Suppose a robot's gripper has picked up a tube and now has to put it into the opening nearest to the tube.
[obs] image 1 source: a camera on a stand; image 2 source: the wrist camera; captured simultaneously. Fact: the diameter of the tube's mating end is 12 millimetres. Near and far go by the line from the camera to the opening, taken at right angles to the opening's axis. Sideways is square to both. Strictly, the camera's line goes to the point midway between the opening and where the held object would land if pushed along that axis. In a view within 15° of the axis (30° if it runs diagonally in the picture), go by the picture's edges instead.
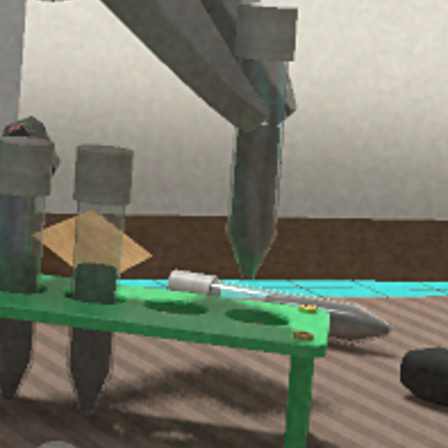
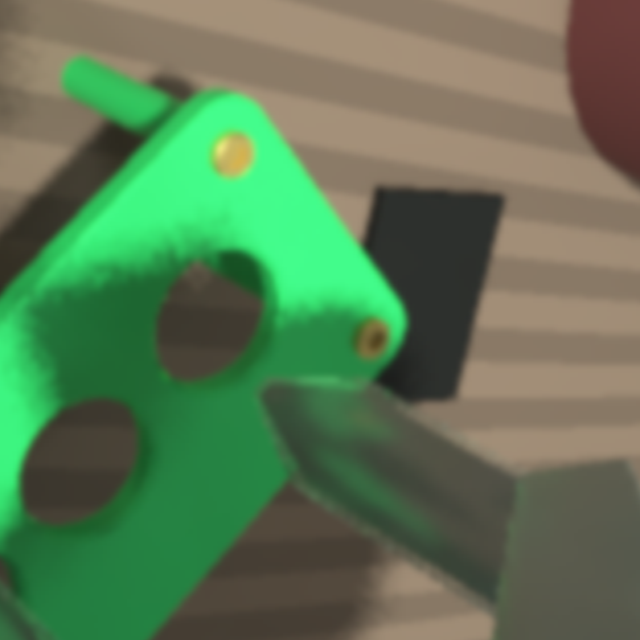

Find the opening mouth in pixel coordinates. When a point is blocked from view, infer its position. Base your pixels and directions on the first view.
[257, 317]
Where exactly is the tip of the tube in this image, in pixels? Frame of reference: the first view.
[247, 276]
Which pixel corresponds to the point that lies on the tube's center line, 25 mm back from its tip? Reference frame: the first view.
[255, 176]
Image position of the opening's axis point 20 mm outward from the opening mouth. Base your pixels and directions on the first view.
[264, 237]
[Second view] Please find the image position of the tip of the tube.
[266, 391]
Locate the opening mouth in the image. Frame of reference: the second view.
[222, 323]
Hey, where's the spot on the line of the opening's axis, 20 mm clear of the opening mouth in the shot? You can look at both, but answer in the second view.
[347, 401]
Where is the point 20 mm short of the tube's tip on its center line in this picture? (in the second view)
[403, 479]
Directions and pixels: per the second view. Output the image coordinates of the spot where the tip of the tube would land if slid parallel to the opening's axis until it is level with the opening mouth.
[208, 353]
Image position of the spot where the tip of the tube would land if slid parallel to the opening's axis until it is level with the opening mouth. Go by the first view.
[244, 316]
